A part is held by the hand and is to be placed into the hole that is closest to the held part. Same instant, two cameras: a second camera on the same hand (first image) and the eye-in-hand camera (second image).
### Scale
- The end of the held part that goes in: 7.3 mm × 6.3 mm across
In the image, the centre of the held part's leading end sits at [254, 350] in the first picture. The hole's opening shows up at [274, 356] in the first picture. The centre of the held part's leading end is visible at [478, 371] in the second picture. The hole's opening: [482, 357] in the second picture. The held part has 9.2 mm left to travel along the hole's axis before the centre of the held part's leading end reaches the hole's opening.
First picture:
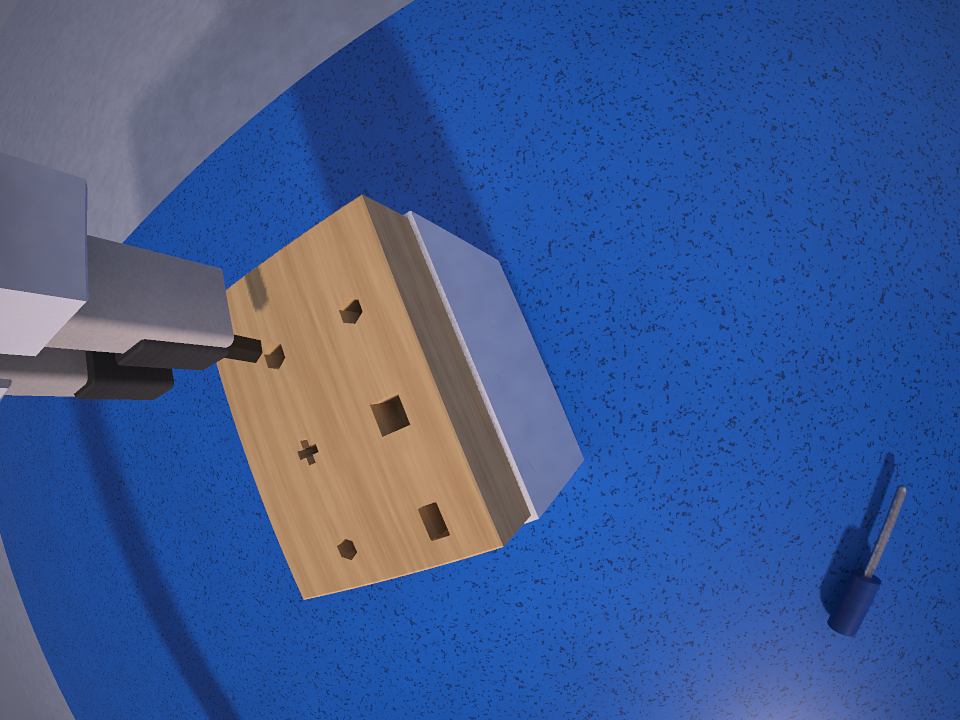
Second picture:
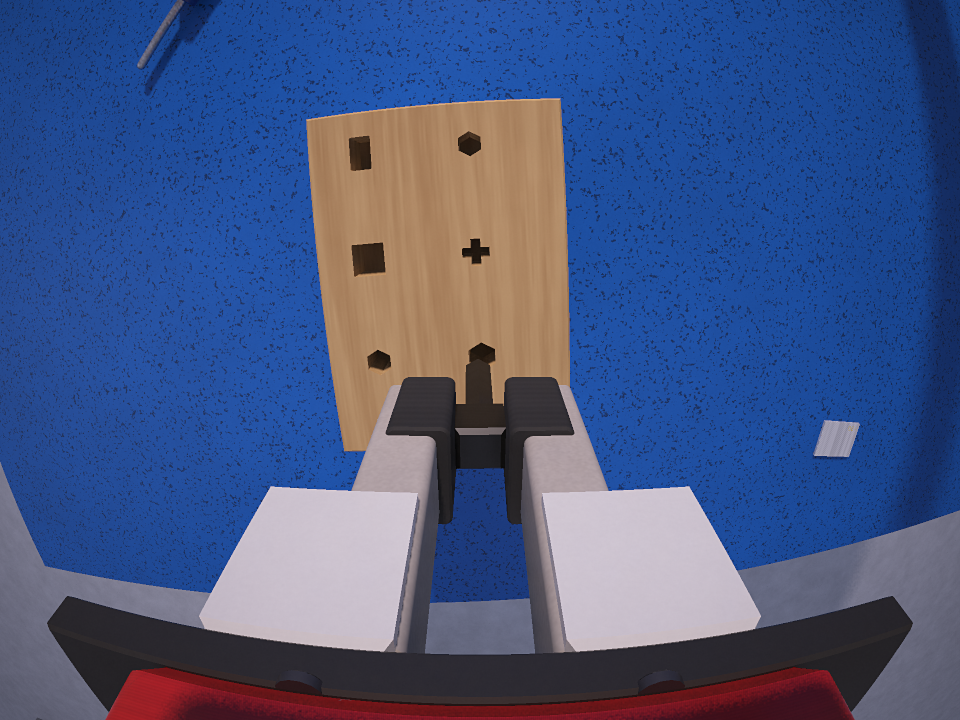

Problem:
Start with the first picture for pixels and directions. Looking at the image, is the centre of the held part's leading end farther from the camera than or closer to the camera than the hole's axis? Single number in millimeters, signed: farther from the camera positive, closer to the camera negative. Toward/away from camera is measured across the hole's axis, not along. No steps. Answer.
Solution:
-0.6
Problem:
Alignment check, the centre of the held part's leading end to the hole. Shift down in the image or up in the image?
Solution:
down
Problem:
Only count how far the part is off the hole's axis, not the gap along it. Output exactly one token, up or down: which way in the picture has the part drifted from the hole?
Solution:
up
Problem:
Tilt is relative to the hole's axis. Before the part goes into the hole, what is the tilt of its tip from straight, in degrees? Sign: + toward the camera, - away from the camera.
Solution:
+4.1°
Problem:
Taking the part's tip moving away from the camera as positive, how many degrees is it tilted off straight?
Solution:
-4.1°
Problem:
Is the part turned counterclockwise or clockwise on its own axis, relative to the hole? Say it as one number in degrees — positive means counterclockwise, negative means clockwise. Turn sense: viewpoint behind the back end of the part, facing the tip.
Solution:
-3.3
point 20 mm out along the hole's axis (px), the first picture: [224, 355]
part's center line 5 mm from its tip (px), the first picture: [240, 348]
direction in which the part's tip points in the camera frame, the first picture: [0.39, 0.12, 0.91]
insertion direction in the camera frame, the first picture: [0.33, 0.00, 0.94]
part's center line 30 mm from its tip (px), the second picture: [479, 435]
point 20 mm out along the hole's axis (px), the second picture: [482, 381]
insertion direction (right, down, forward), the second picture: [0.00, -0.29, 0.96]
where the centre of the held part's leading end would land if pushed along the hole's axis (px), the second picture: [478, 360]
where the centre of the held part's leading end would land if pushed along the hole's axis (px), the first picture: [276, 351]
